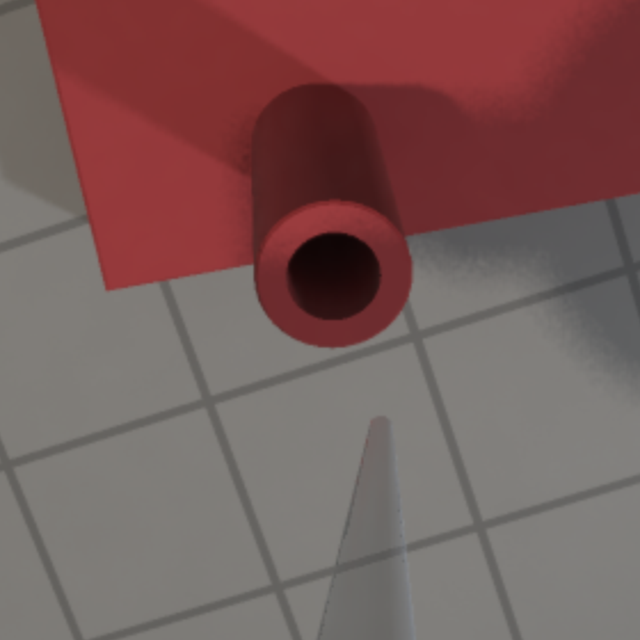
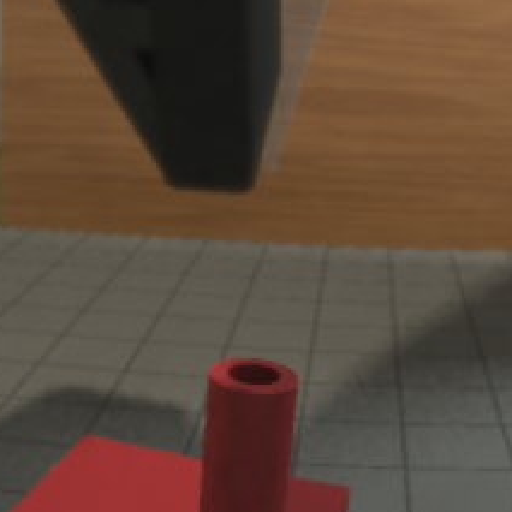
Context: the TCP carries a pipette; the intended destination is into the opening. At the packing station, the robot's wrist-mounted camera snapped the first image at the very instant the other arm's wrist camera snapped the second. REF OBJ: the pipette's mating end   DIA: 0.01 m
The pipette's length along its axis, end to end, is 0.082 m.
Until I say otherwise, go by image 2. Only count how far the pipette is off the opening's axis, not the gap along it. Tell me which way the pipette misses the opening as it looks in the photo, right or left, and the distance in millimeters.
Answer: Left, 0.9 millimeters
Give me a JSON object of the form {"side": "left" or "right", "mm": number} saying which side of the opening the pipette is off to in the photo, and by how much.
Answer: {"side": "left", "mm": 0.9}
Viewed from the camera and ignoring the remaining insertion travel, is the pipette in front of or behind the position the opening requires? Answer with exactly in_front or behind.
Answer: behind
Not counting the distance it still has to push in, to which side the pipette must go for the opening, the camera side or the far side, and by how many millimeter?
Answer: To the camera side, 2.6 mm.
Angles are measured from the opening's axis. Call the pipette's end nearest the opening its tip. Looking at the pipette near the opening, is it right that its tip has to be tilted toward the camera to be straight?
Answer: Yes
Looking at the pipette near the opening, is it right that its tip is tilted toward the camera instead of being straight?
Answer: No
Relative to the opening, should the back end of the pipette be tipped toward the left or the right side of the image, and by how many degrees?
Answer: Toward the left side, 5 degrees
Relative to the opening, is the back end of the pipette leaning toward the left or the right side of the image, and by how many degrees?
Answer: Toward the right side, 5 degrees
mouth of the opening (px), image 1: x=333, y=276
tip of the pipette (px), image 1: x=381, y=425
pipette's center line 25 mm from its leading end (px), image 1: x=368, y=617
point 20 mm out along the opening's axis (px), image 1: x=344, y=350
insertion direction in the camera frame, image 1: [0.01, -0.34, 0.94]
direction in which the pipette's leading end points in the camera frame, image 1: [0.12, -0.48, 0.87]
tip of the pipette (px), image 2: x=268, y=172
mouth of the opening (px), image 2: x=253, y=374
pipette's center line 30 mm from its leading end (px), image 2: x=298, y=20
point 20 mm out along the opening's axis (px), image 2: x=262, y=278
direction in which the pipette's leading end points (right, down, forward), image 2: [-0.21, 0.94, 0.26]
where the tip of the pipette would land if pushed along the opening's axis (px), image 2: x=249, y=368
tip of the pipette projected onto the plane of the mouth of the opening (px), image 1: x=352, y=261
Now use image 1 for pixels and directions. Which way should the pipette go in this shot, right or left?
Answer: It should go left.
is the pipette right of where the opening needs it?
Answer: yes
